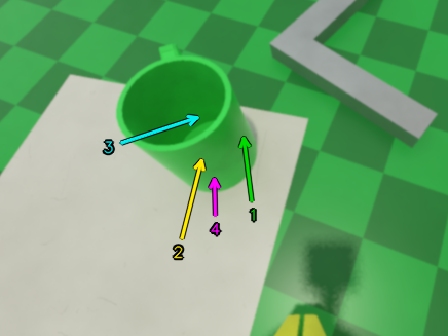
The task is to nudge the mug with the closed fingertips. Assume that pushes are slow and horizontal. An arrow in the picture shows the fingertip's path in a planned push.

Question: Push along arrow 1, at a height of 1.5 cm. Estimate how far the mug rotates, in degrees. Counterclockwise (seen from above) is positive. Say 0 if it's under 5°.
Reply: 25
